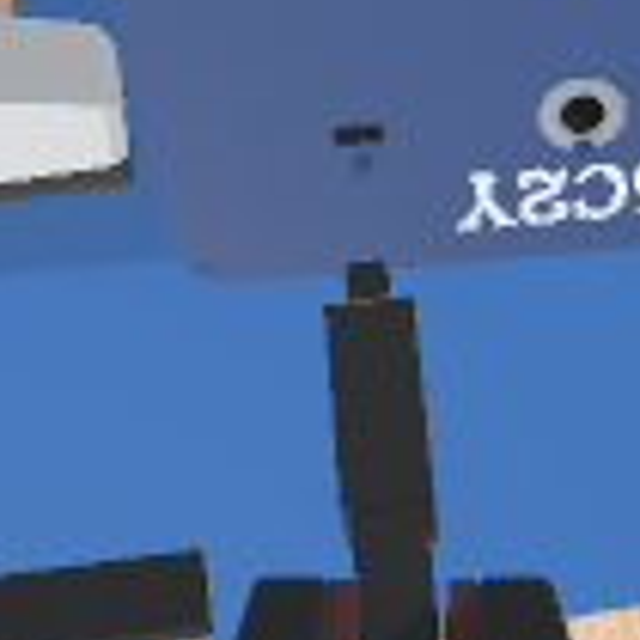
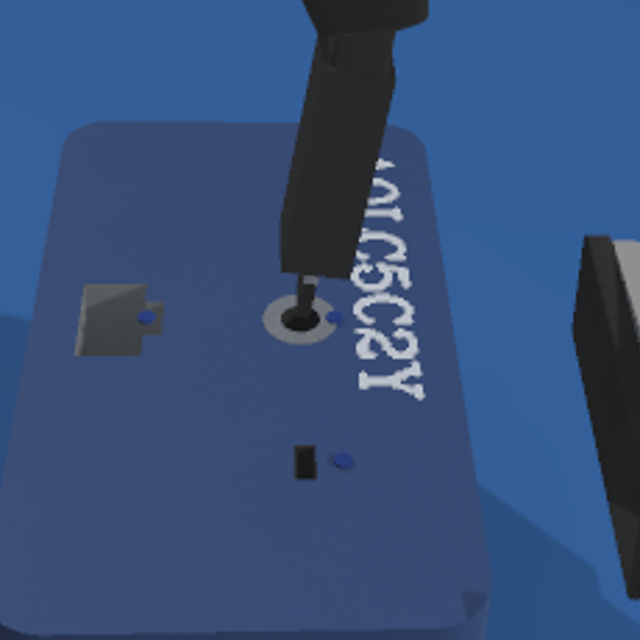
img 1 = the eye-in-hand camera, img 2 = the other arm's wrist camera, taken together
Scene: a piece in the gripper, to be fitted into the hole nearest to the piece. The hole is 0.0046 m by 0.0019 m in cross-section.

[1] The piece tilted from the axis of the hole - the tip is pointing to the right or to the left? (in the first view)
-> Left
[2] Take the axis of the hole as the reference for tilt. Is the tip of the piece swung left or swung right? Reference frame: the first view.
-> It's swung left.
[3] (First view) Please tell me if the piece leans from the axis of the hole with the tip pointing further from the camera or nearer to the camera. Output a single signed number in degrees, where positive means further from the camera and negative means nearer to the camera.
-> -7.6
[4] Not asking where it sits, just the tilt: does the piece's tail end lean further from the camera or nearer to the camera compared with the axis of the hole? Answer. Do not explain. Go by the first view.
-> Further
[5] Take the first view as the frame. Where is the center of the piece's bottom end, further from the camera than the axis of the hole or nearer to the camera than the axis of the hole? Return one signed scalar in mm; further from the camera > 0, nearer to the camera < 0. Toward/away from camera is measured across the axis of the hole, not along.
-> -1.1
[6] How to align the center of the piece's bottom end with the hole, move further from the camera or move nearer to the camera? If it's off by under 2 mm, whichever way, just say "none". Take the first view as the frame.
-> none
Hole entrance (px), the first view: (358, 135)
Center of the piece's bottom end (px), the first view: (366, 264)
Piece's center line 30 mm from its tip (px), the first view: (391, 531)
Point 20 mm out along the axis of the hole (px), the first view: (360, 270)
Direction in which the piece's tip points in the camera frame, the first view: [-0.08, -0.87, 0.49]
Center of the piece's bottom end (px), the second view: (301, 308)
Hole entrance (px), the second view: (305, 462)
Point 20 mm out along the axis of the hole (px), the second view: (312, 317)
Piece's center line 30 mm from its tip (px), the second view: (358, 46)
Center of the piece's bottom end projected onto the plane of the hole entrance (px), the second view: (294, 457)
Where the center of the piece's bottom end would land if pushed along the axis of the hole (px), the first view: (363, 125)
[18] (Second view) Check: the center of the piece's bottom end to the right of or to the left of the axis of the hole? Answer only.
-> Left
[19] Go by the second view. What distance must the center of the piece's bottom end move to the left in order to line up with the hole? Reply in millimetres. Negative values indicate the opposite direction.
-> -1.1
